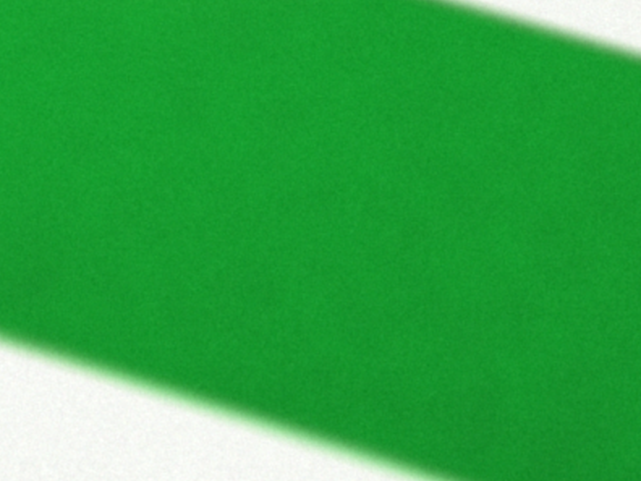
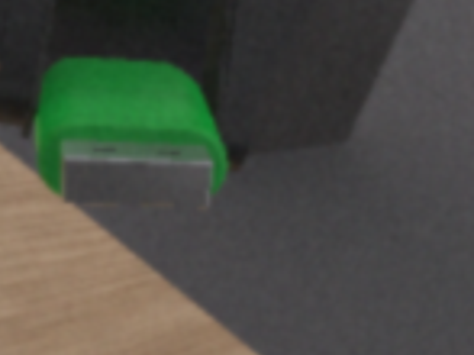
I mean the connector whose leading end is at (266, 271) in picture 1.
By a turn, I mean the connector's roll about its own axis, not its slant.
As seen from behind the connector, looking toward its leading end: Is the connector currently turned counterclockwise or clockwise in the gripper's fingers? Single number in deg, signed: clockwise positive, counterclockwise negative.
10

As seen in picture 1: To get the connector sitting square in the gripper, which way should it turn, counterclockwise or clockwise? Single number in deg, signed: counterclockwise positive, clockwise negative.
10

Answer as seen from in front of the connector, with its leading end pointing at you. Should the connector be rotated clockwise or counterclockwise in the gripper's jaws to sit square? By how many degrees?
10 degrees clockwise

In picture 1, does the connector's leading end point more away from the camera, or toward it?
away
